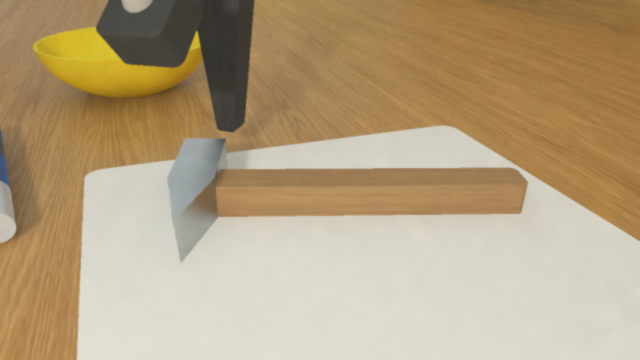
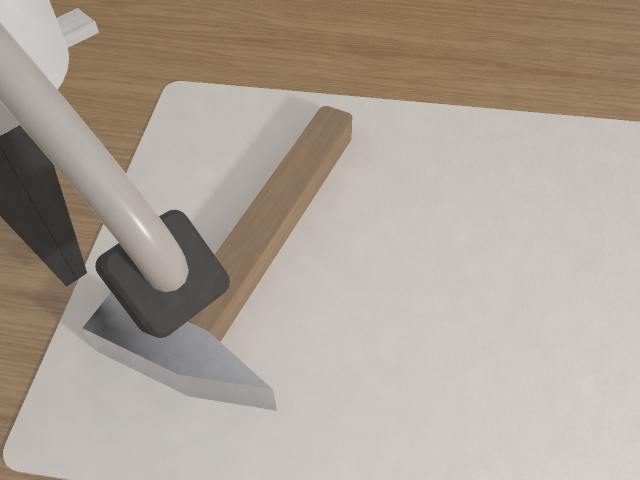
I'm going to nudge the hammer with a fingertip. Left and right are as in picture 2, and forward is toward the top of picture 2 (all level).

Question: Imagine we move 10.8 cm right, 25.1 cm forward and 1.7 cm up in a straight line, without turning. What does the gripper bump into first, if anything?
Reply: Nothing
